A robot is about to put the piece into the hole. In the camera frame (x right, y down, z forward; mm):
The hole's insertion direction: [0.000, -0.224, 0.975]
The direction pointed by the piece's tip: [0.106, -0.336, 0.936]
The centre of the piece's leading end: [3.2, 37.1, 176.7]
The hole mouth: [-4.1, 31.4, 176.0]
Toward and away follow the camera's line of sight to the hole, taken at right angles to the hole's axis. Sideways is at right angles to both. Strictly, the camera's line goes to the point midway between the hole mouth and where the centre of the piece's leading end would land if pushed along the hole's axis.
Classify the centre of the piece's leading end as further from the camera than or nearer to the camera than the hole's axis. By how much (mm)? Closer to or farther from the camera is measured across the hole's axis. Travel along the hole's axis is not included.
further, 6 mm
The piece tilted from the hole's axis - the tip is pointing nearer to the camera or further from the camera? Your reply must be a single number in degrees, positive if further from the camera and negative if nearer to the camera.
-7
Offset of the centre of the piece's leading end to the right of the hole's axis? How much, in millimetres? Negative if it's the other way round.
7
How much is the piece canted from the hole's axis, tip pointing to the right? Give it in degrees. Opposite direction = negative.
6
